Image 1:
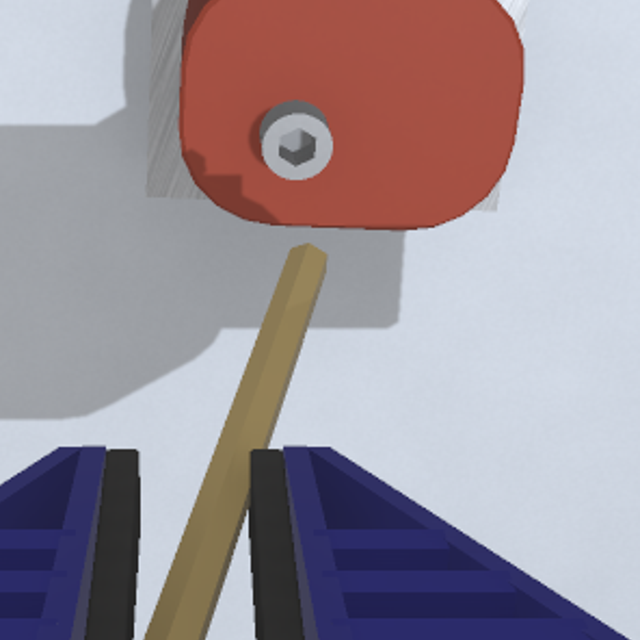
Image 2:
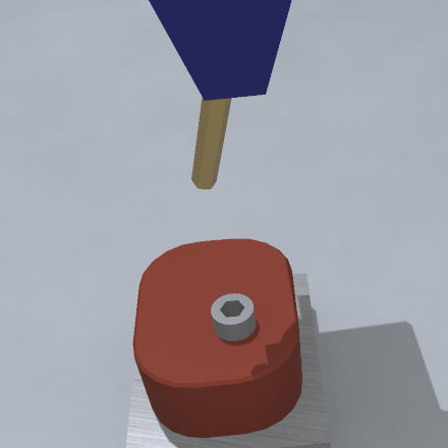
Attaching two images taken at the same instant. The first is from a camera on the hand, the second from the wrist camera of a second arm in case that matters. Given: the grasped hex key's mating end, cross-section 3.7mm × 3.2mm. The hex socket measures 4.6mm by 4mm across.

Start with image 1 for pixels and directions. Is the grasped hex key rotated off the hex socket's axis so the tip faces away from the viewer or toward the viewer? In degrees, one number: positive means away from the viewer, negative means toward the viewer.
-9
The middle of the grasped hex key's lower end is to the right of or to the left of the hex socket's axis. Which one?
left
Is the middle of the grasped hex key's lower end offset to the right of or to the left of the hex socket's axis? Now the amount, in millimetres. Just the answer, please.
left, 1 mm
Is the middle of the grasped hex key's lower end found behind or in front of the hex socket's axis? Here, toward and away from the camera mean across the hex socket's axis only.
in front
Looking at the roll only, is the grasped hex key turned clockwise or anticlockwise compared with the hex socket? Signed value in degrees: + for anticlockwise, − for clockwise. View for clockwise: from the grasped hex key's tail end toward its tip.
3
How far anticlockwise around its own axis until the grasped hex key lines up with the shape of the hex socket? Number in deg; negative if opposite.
-3
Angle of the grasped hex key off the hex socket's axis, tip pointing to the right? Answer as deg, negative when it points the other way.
19
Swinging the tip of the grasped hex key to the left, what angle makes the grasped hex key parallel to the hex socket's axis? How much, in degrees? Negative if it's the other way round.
19
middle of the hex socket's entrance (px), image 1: (297, 147)
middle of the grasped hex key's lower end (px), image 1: (309, 258)
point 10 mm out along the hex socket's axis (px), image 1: (305, 182)
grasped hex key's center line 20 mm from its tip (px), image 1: (250, 424)
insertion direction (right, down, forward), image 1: [0.00, -0.37, 0.93]
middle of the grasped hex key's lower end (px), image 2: (203, 181)
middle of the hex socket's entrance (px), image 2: (232, 308)
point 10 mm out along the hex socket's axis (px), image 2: (225, 268)
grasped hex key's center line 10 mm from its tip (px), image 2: (210, 136)
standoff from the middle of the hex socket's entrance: 29 mm
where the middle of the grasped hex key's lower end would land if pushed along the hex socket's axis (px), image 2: (227, 314)
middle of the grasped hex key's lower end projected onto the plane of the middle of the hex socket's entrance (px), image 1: (285, 139)
